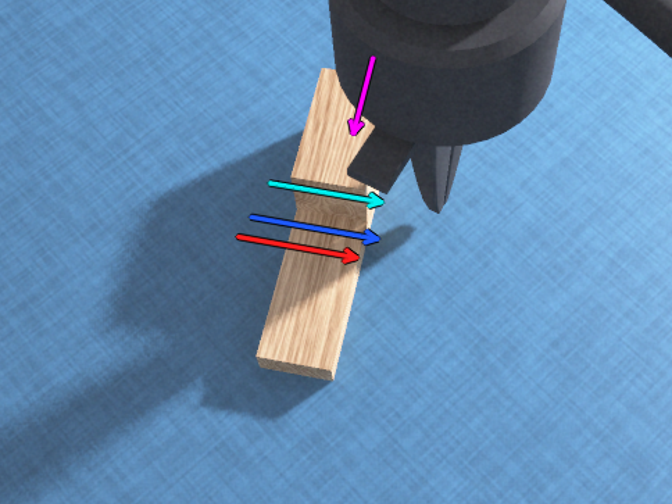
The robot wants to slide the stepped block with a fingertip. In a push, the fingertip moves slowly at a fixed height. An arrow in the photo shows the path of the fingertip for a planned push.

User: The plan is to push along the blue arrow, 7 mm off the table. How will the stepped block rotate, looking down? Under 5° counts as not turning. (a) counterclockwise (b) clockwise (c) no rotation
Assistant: a

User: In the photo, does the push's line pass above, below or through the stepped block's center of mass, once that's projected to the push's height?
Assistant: Below it

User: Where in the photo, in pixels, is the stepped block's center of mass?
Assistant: (337, 190)

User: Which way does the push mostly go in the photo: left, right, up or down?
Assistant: right

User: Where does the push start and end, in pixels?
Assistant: From (251, 217) to (377, 238)
